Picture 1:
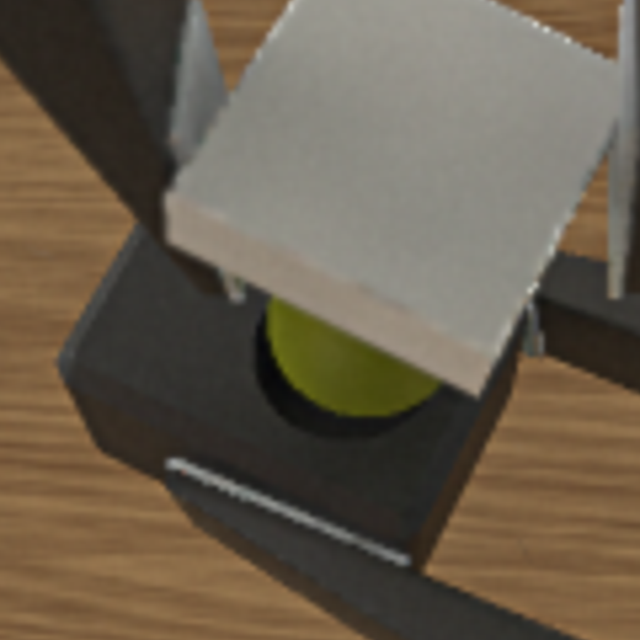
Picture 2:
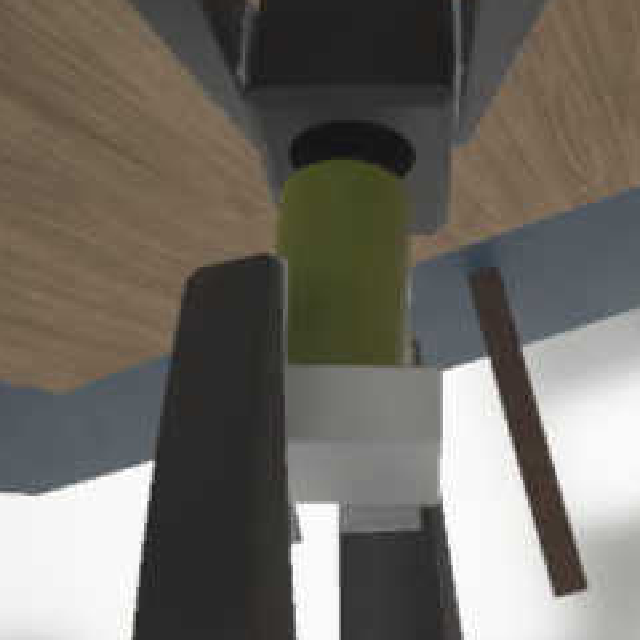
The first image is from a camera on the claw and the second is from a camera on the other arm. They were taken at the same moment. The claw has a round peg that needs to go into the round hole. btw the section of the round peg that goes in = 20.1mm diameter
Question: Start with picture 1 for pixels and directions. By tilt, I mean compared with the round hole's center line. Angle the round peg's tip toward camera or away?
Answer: toward

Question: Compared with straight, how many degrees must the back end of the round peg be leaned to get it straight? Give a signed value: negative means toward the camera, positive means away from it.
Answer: +2°
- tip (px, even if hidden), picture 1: (365, 328)
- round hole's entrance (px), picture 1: (347, 350)
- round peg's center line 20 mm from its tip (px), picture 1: (383, 251)
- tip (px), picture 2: (346, 193)
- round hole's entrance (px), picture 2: (351, 157)
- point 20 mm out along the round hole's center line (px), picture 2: (347, 269)
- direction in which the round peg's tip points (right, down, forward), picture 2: [-0.04, -0.88, 0.48]
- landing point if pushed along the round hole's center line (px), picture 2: (348, 149)
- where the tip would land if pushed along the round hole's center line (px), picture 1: (366, 356)
